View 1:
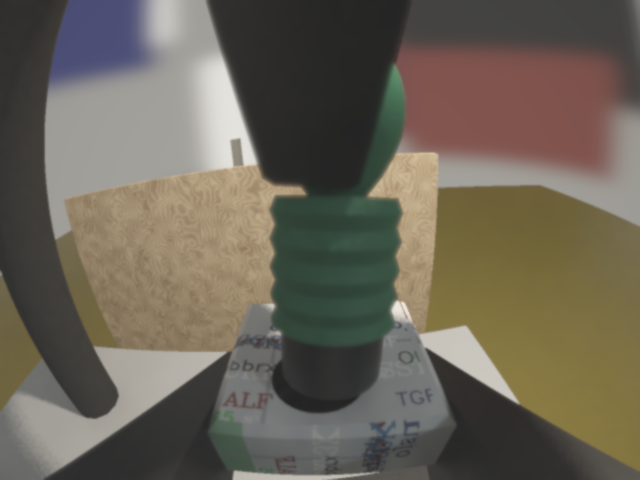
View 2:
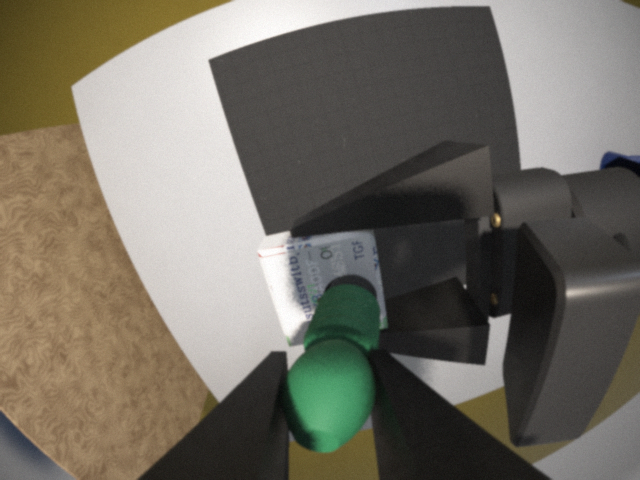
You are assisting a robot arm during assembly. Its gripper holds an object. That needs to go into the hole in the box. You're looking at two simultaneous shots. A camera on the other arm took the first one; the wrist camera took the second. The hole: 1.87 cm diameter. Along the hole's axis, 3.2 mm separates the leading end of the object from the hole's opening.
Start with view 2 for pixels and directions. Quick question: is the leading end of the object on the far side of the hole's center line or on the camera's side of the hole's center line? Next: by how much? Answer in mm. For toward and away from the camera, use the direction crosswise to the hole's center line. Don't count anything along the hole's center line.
2.2 mm to the camera's side
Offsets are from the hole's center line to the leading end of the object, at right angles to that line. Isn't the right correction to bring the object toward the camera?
No
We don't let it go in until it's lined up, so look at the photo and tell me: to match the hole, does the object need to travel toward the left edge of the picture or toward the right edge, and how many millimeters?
Toward the left edge, 1.8 mm
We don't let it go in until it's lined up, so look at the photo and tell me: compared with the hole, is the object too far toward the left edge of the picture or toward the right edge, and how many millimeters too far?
Toward the right edge, 1.8 mm
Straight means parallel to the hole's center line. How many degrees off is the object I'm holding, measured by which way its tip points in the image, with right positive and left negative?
12°
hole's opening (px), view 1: (318, 376)
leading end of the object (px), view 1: (330, 371)
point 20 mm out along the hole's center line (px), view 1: (317, 290)
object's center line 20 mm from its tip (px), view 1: (334, 268)
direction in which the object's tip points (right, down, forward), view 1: [-0.02, 0.99, 0.15]
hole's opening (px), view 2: (347, 297)
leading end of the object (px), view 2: (352, 295)
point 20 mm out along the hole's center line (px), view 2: (353, 328)
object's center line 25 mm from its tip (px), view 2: (342, 337)
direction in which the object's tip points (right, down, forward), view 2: [0.20, -0.33, 0.92]
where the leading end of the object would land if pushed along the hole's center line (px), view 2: (351, 291)
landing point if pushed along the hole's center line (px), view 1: (330, 382)
